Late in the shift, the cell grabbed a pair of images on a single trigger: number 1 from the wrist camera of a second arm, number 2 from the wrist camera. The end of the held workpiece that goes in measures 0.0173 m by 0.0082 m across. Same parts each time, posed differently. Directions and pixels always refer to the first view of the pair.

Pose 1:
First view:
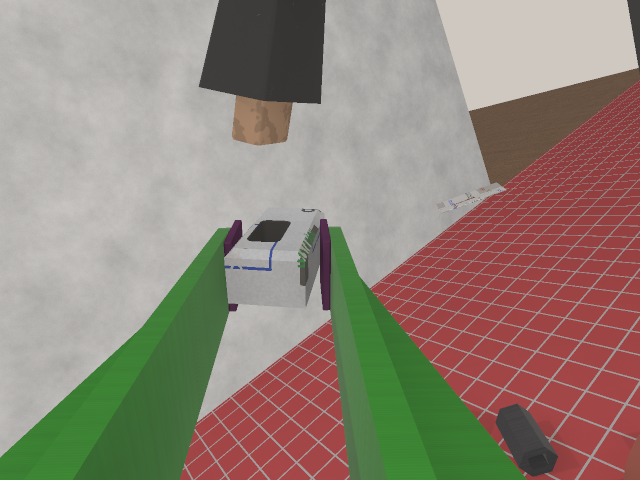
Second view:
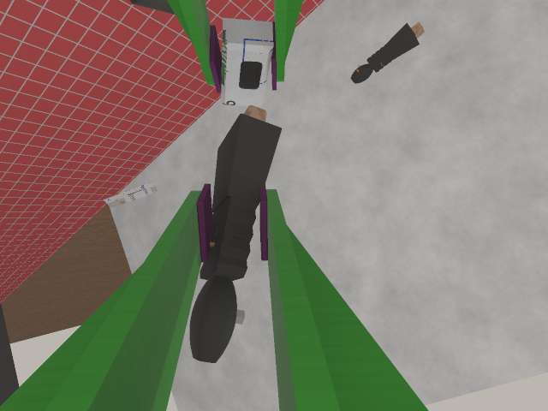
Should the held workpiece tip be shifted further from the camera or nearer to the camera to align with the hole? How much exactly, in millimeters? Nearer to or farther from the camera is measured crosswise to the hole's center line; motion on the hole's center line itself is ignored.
further, 7 mm
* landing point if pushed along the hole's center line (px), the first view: [265, 238]

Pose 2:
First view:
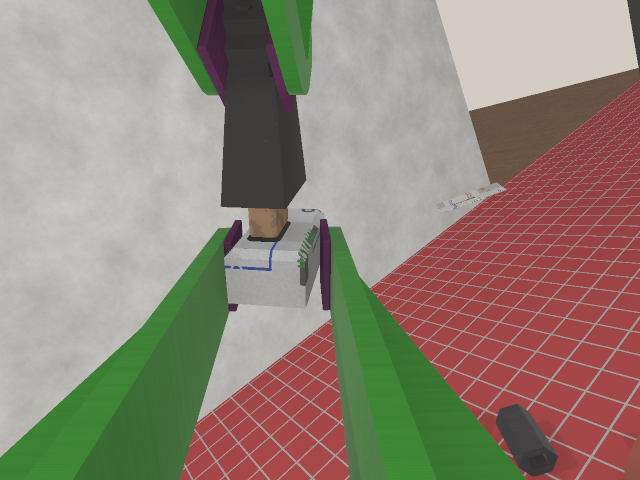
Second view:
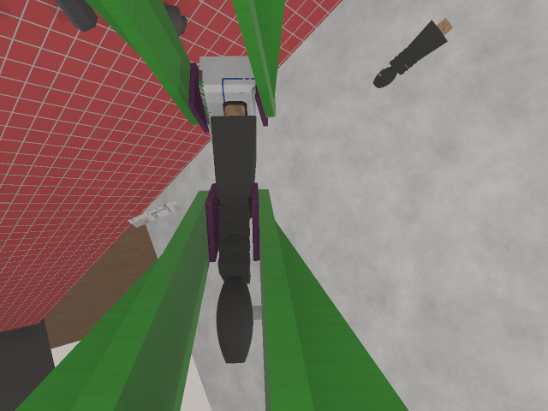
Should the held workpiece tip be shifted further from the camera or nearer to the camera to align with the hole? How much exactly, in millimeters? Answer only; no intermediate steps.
0 mm
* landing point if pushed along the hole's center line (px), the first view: [270, 230]

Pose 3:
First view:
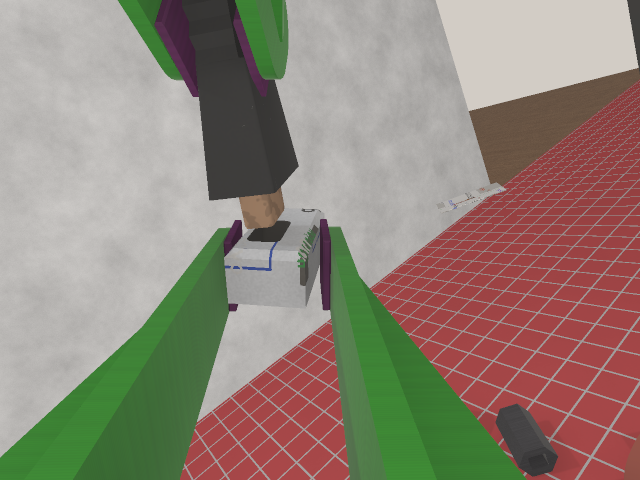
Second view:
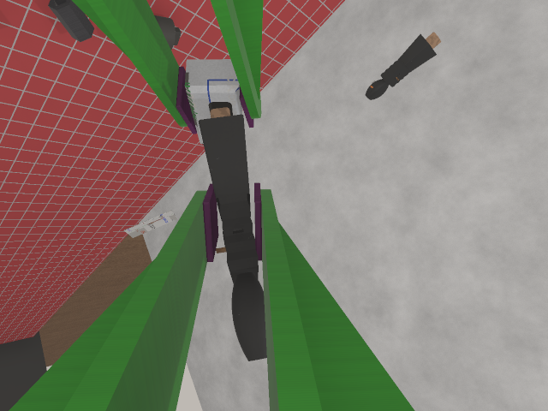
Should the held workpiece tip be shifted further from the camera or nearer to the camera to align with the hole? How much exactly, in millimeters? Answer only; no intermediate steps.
further, 3 mm
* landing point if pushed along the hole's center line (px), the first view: [267, 233]

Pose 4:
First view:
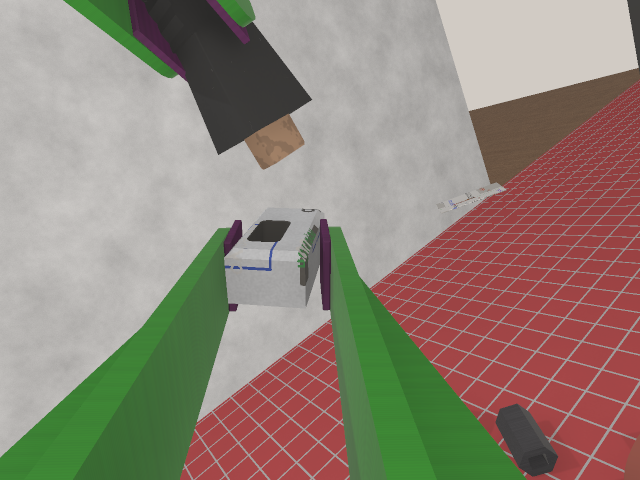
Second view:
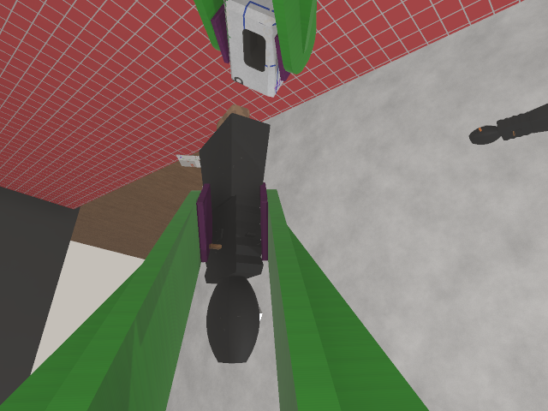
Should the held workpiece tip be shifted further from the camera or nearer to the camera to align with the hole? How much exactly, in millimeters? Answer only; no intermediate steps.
nearer, 20 mm
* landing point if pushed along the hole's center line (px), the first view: [286, 210]

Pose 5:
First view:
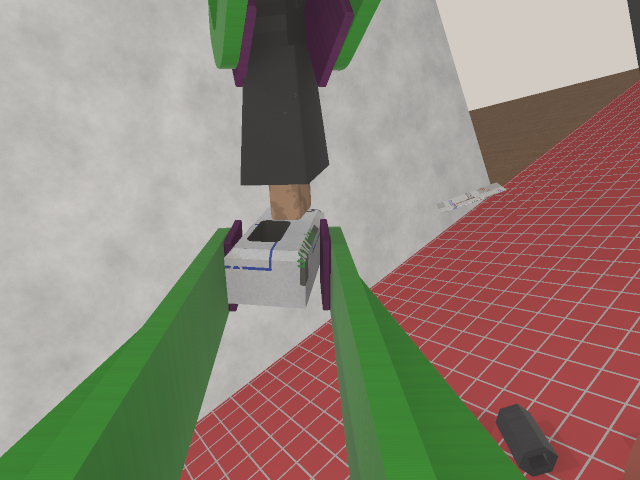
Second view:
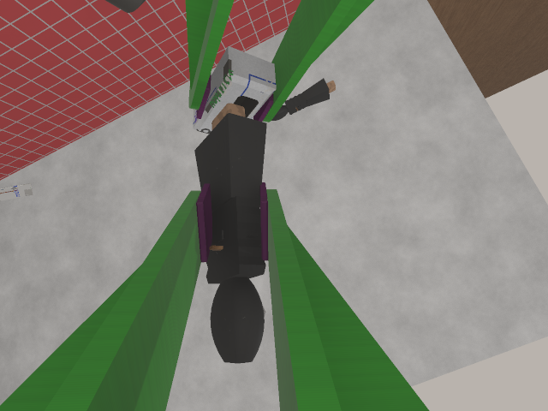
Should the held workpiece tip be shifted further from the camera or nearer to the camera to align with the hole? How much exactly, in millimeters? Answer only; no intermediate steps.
further, 4 mm
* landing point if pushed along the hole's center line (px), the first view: [293, 234]

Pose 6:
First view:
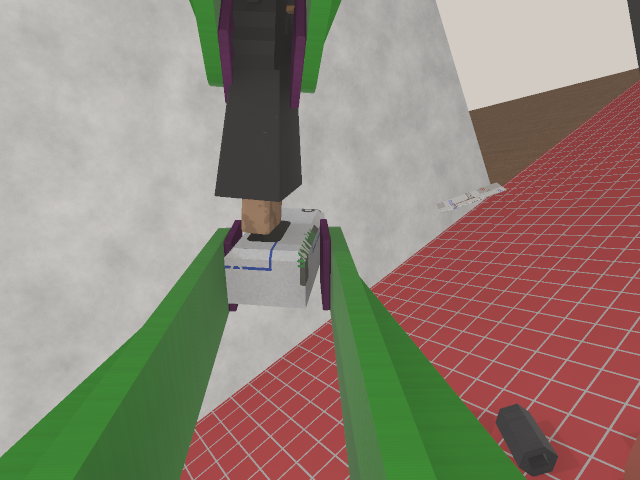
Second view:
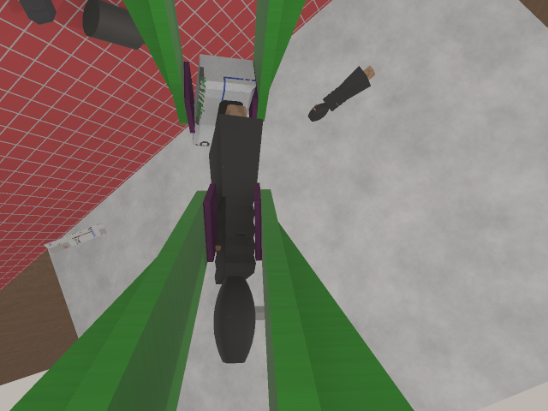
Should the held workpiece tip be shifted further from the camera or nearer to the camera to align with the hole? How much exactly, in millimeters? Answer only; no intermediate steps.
further, 1 mm
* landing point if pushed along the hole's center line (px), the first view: [262, 232]
